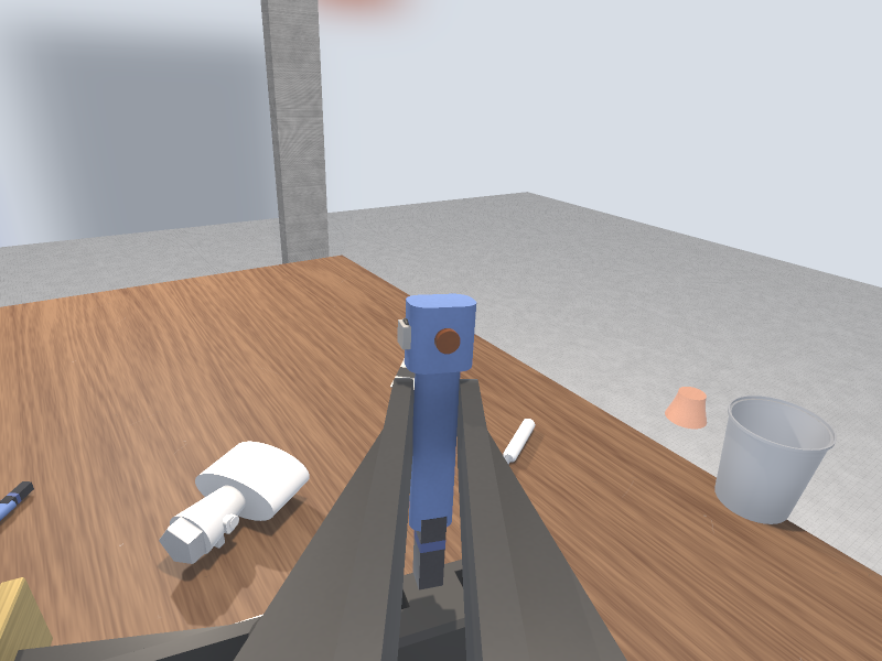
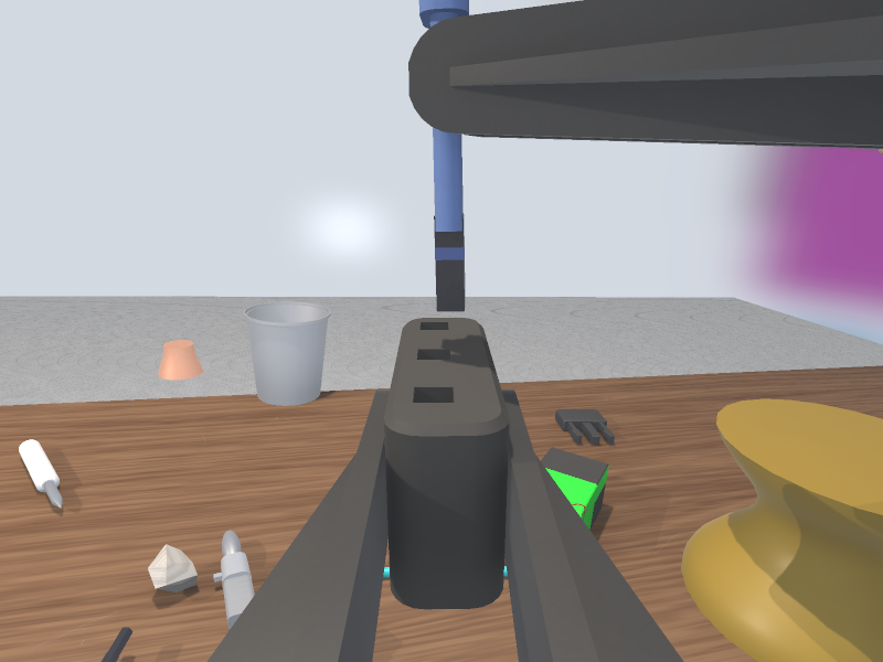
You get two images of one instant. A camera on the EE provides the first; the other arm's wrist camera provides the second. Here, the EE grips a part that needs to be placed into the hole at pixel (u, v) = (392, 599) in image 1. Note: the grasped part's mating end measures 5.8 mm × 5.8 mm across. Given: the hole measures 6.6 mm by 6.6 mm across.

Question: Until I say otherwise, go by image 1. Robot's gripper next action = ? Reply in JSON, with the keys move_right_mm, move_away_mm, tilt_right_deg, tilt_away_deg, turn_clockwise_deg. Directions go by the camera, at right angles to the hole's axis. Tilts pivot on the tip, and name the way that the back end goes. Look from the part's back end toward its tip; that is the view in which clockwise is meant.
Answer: {"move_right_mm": -8.3, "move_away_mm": 1.2, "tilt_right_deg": -2, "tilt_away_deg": -2, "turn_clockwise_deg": -4}
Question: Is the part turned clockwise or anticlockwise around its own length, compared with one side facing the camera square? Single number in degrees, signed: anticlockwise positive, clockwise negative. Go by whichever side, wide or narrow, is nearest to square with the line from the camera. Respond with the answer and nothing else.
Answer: 17
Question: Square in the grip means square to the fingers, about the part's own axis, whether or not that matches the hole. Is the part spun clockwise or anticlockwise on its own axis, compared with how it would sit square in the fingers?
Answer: Anticlockwise
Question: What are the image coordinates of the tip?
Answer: (427, 579)
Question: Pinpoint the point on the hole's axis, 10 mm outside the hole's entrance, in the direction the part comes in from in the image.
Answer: (392, 568)
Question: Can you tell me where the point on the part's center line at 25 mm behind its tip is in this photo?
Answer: (431, 490)
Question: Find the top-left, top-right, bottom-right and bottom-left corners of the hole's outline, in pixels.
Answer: (375, 593), (401, 586), (409, 606), (383, 614)
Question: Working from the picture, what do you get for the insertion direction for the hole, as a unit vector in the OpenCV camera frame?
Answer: [-0.02, 0.93, 0.37]
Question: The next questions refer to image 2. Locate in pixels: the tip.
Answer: (451, 308)
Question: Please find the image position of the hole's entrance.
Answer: (434, 353)
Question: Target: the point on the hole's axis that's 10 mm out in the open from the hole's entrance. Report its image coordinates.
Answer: (433, 306)
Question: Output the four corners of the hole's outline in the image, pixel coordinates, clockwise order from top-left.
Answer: (418, 348), (450, 348), (450, 359), (417, 359)
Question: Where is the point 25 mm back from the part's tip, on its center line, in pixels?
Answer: (448, 187)
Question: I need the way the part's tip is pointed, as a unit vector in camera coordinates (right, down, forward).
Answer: [0.02, 0.96, 0.26]
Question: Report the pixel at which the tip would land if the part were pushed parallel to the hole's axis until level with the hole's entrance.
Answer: (451, 342)
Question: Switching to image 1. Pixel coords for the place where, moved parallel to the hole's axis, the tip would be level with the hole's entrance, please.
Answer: (427, 603)
